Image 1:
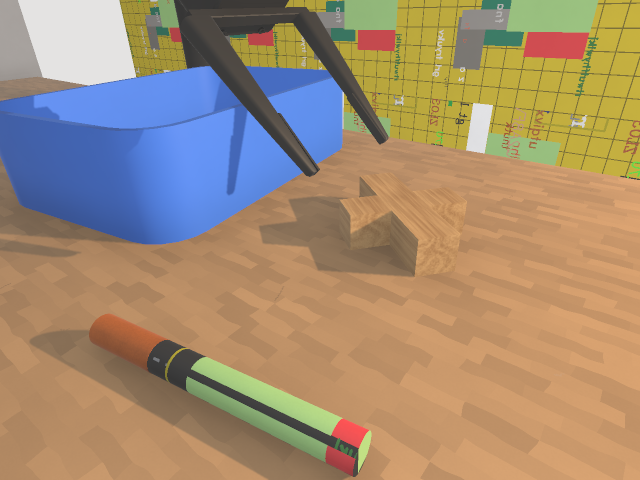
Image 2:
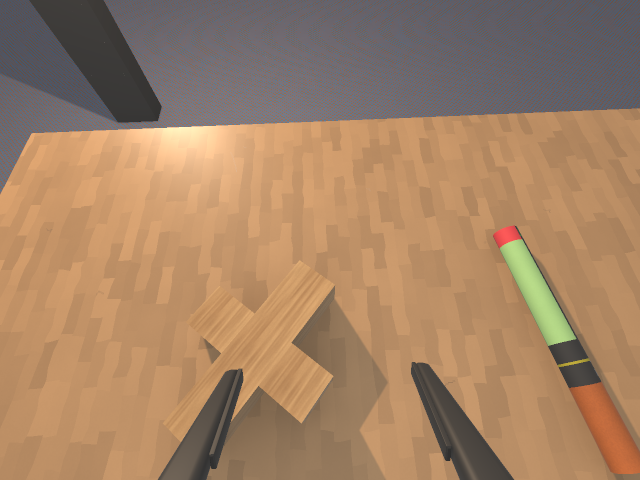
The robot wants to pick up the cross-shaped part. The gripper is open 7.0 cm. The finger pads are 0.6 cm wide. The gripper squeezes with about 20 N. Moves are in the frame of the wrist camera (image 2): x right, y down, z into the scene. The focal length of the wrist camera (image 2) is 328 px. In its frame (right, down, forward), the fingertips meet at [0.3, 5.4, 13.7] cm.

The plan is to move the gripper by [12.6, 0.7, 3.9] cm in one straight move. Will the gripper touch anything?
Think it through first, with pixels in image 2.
Path of the gripper's tip: [326, 370] to [560, 353]
Height above the table: 6.5 cm to 2.5 cm
Nothing is in the way.
Answer: No
